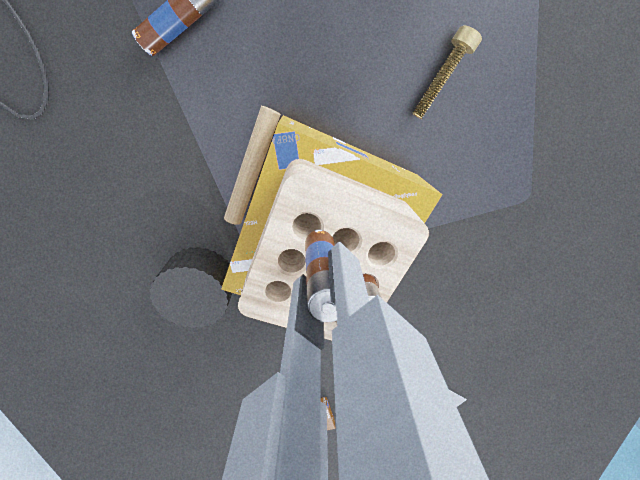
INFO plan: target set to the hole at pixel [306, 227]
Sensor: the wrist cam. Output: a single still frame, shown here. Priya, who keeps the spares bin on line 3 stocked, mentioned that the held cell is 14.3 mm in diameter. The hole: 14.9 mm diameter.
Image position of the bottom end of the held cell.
[319, 242]
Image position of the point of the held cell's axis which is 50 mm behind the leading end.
[328, 306]
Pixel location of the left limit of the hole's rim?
[292, 228]
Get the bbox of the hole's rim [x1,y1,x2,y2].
[292, 214, 321, 240]
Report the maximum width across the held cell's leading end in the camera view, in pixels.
29 px
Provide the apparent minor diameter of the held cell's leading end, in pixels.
26 px
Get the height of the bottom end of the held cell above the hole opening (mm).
7 mm
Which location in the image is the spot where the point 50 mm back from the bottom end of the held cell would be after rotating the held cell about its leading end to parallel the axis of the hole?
[326, 309]
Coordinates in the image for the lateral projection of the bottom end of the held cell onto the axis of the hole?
[307, 233]
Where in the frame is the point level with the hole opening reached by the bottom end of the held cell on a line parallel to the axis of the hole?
[318, 236]
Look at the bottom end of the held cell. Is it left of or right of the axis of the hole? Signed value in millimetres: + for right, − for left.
+6
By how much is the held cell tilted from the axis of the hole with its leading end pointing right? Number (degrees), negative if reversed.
-1
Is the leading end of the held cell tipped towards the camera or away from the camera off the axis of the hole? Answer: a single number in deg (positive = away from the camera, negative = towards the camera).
+1
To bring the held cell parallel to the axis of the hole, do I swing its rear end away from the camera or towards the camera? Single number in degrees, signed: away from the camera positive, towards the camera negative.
+1
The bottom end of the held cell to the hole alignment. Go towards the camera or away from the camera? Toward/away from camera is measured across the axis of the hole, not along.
Towards
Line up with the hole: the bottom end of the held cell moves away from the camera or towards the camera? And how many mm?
Towards, 5 mm
